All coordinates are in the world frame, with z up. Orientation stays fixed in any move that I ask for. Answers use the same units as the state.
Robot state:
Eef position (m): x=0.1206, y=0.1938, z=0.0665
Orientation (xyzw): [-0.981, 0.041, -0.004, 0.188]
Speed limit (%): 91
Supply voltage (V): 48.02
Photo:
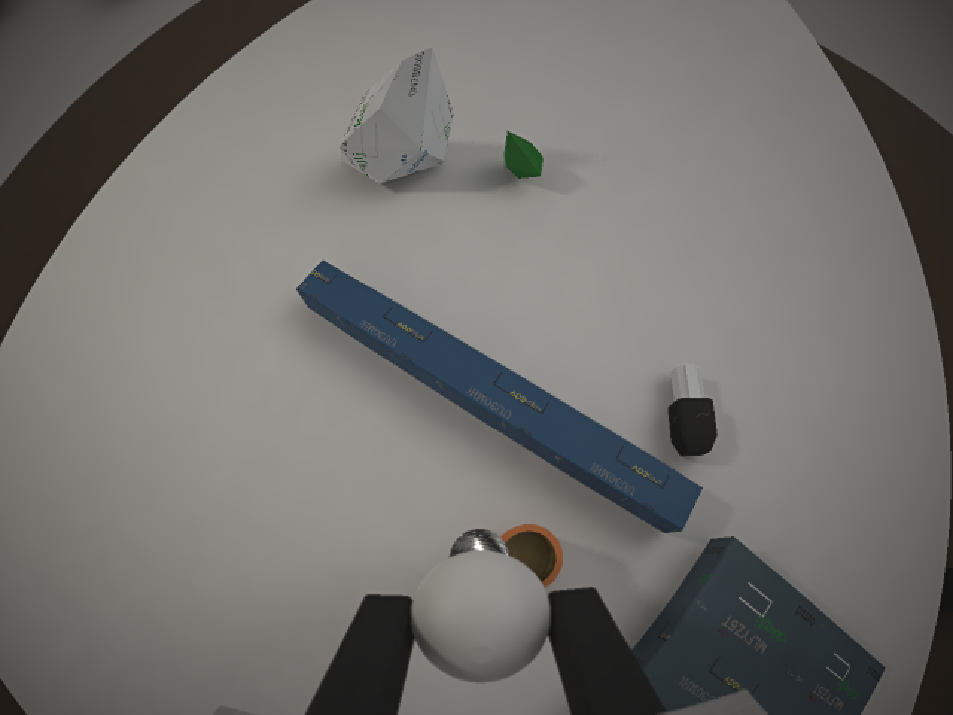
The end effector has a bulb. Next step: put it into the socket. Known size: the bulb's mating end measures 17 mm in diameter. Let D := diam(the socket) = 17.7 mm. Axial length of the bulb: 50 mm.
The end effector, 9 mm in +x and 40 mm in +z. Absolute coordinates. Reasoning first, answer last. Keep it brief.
Now at x=0.1206, y=0.1938, z=0.0665
Move by x=0.0090, y=0.0000, z=0.0400
x: 0.1206 + 0.0090 = 0.1296
y: 0.1938 + 0.0000 = 0.1938
z: 0.0665 + 0.0400 = 0.1065
Answer: x=0.1296, y=0.1938, z=0.1065
